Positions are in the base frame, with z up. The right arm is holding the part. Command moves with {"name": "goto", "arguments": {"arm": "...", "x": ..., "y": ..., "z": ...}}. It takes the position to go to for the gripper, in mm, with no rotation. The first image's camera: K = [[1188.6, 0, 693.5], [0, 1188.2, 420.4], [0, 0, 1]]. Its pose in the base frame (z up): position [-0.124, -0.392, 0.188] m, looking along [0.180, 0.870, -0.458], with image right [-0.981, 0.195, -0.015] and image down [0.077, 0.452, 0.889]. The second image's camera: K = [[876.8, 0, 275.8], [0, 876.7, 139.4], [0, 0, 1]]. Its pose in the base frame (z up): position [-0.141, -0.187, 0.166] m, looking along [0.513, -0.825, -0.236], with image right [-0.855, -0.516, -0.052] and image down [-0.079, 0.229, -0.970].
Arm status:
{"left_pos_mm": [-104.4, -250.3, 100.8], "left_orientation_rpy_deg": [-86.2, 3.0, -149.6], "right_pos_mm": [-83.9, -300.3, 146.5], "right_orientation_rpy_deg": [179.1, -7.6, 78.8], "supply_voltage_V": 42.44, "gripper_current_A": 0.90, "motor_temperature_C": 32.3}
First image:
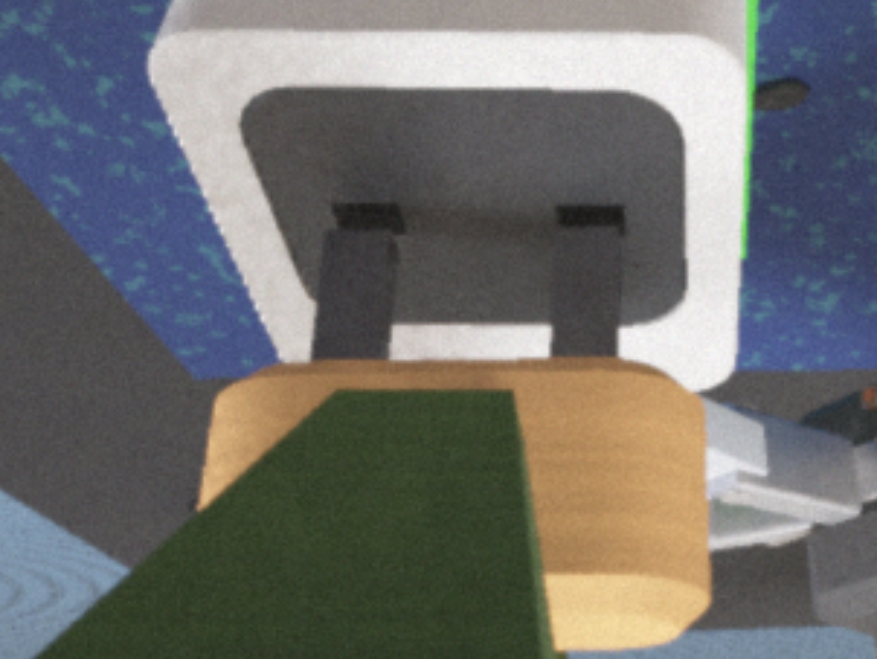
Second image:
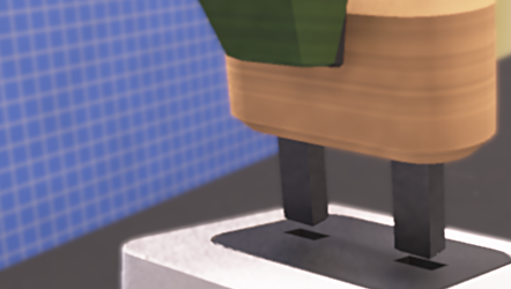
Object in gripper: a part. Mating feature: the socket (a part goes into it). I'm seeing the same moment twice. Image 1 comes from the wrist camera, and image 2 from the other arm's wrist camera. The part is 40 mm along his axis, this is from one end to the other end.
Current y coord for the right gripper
-300.3
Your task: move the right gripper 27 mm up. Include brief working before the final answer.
Now at [-83.9, -300.3, 146.5]
Move by [0.0, 0.0, 27.0]
x: -83.9 + 0.0 = -83.9
y: -300.3 + 0.0 = -300.3
z: 146.5 + 27.0 = 173.5
=> {"name": "goto", "arguments": {"arm": "right", "x": -83.9, "y": -300.3, "z": 173.5}}
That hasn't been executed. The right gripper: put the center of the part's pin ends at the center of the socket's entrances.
{"name": "goto", "arguments": {"arm": "right", "x": -84.0, "y": -300.0, "z": 144.5}}
